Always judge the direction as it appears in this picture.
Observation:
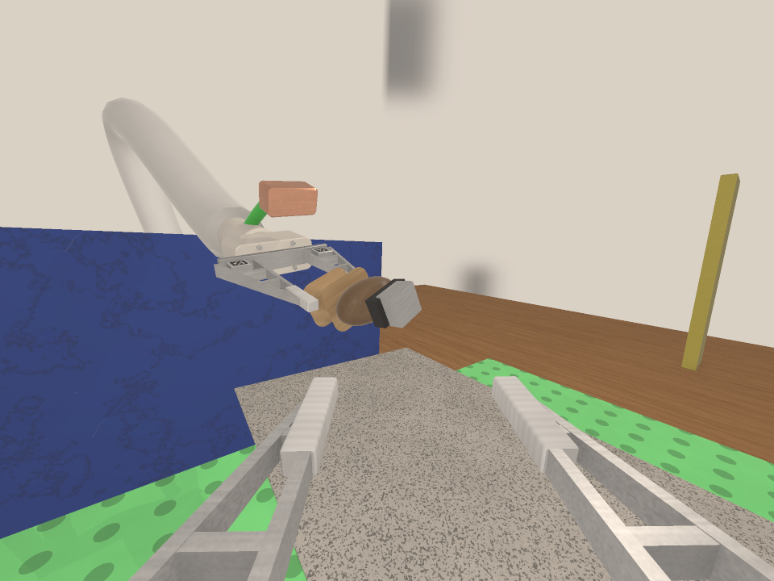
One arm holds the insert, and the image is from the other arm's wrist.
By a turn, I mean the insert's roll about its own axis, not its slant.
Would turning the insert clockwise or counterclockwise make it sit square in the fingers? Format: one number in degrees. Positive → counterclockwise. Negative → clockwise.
-16
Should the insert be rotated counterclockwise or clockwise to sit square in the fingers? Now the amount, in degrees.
16 degrees clockwise
